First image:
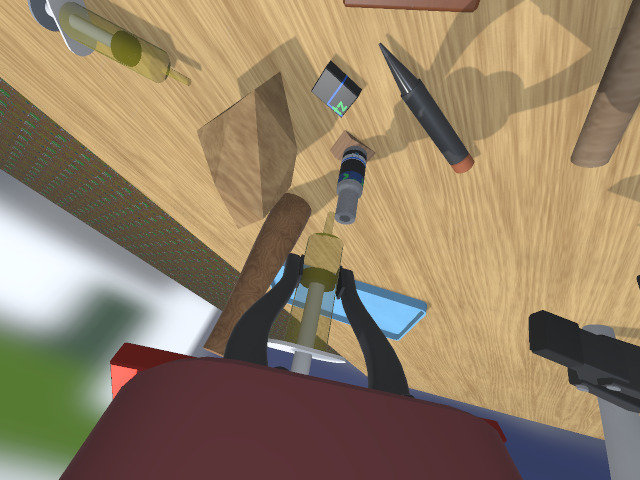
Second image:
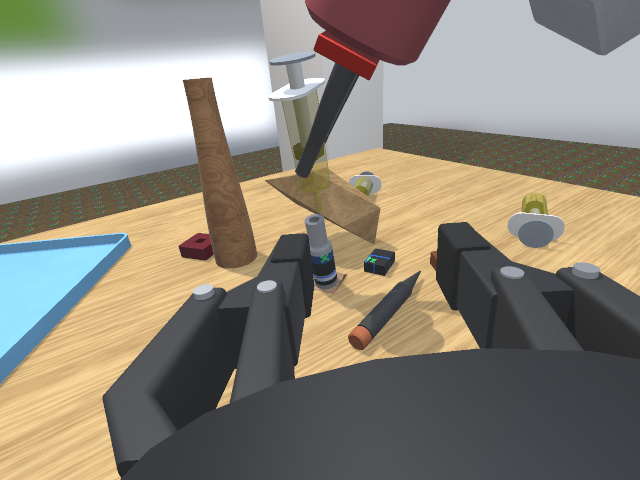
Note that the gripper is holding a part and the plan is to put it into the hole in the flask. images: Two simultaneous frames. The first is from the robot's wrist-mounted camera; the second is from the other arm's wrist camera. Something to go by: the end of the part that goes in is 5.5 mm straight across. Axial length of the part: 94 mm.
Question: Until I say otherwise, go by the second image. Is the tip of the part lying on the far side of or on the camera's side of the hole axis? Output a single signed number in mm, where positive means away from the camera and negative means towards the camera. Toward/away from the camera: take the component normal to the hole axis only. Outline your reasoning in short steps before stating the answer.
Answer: The second image: tip at (319, 210), hole at (314, 219)
The first image: tip at (331, 213), hole at (344, 218)
Let g be the gap along the axis, d the offset away from the second image's camera, and s the offset to the right in the second image
s ≈ 4.7 mm
In the second image it looks 5.0 mm out along the axis: 0.85 g + 0.53 d - 0.01 s = 5.0
In the first image it looks -8.4 mm across the axis (right is positive): -1.0 d - 0.06 s = -8.4
Solving: g = 0.9 mm, d = 8.1 mm
So: +8.1

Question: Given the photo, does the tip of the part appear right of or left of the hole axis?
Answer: right
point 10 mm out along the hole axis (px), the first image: (342, 232)
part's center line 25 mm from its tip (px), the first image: (324, 249)
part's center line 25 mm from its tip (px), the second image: (313, 177)
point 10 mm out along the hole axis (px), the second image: (311, 206)
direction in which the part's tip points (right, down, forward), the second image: [0.15, 0.80, 0.58]
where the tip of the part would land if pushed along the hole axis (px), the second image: (319, 211)
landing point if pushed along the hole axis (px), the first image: (331, 212)

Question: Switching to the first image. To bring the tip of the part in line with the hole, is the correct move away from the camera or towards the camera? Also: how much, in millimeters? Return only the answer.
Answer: 4.0 mm away
